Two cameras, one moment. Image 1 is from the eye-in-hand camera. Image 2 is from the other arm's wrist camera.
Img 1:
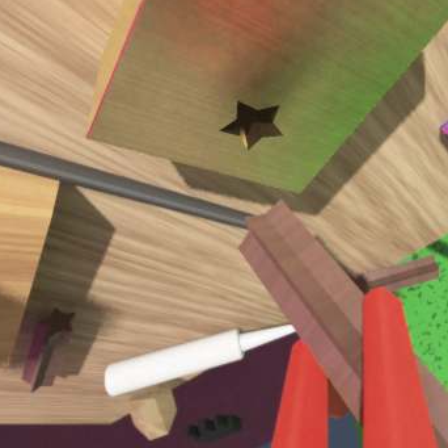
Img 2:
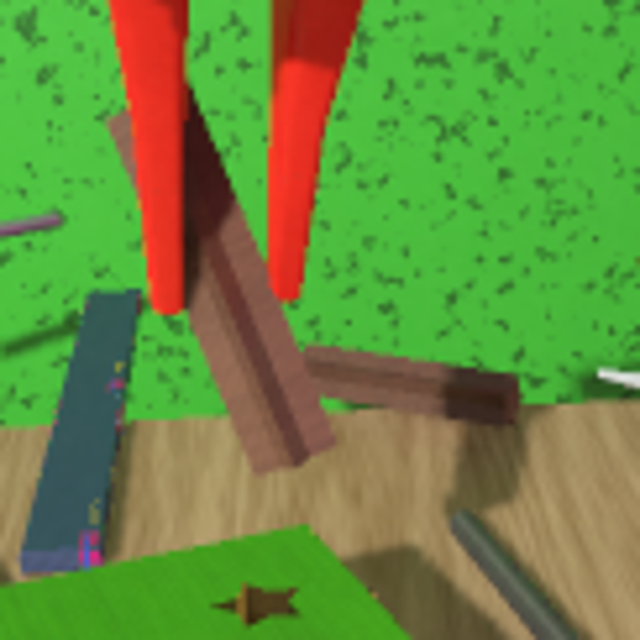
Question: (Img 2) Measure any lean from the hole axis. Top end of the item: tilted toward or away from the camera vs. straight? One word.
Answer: away
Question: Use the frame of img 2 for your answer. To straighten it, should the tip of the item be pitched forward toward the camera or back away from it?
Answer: The tip should be pitched back away from the camera.
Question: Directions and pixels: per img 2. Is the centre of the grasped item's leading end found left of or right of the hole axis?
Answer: Right
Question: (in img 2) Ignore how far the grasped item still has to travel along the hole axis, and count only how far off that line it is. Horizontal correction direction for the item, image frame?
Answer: left
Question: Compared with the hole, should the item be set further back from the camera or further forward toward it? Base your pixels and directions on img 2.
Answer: Further forward
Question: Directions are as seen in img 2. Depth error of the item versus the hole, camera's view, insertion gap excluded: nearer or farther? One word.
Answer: farther
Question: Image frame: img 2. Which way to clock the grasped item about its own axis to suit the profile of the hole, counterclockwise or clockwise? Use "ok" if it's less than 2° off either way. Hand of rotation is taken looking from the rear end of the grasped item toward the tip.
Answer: Clockwise
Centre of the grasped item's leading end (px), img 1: (265, 226)
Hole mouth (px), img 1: (253, 125)
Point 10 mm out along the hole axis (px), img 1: (260, 157)
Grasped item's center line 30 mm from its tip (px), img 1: (359, 345)
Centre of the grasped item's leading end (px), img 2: (297, 457)
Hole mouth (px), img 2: (260, 604)
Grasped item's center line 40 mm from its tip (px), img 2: (191, 203)
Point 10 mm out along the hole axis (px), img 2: (256, 543)
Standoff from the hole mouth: 20 mm
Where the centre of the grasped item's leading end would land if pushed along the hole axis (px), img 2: (302, 581)
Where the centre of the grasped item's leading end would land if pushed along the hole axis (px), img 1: (252, 155)
